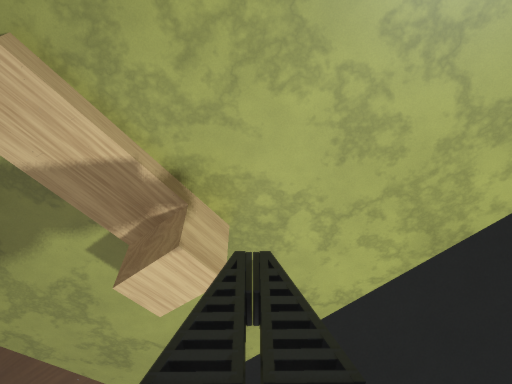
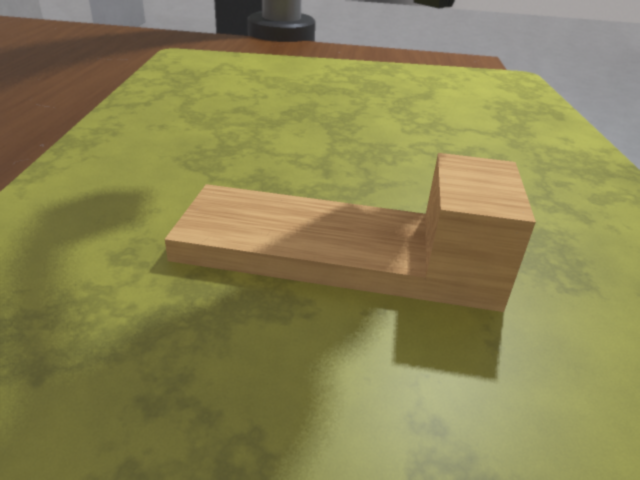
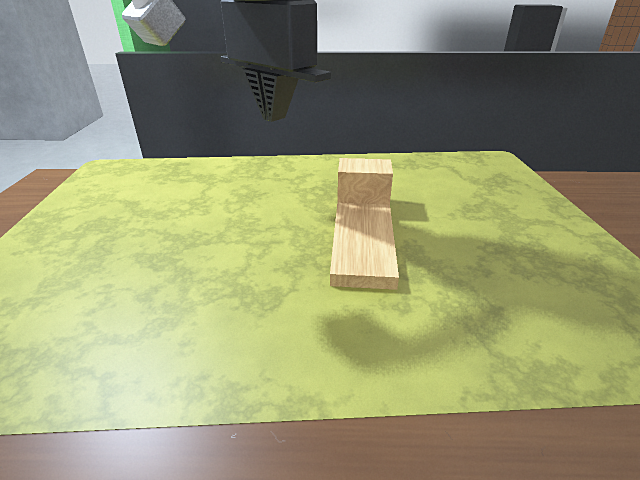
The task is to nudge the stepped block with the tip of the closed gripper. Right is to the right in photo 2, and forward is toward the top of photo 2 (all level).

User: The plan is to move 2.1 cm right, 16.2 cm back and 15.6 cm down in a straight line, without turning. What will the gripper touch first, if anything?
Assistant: The stepped block
